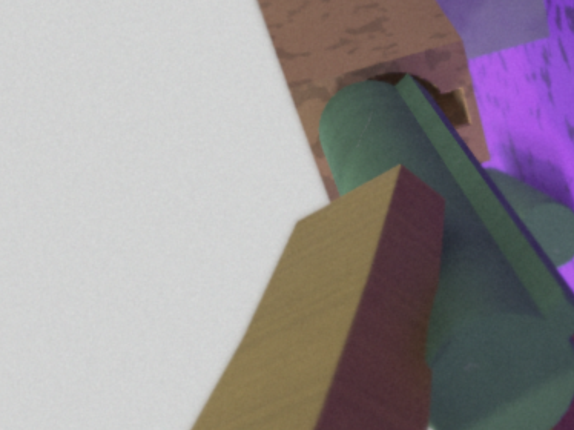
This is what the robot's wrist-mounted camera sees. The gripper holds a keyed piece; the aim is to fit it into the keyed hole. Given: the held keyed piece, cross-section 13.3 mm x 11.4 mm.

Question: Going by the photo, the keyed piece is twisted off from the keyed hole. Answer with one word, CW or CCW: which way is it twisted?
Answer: CCW
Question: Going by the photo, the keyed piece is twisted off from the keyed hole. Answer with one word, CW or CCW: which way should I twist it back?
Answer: CW
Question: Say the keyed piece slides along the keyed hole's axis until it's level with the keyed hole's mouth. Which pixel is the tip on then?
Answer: (369, 125)
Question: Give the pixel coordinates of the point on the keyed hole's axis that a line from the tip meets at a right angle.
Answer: (397, 131)
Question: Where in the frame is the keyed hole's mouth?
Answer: (395, 127)
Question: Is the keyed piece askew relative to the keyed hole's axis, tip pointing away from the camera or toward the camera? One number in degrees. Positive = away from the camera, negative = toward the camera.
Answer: 9
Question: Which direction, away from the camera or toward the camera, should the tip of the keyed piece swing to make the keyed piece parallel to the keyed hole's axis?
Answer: Toward
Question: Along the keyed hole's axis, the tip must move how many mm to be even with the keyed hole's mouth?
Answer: 1.1 mm
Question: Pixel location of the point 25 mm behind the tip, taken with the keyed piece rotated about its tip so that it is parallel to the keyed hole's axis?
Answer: (422, 246)
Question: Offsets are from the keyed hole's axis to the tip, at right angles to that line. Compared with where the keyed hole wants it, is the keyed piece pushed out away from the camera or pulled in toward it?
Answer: Pulled in
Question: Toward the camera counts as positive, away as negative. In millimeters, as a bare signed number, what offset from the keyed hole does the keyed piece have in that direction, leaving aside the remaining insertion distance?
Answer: 1.4
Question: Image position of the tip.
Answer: (371, 129)
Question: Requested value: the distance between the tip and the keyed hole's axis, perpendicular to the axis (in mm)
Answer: 3.0
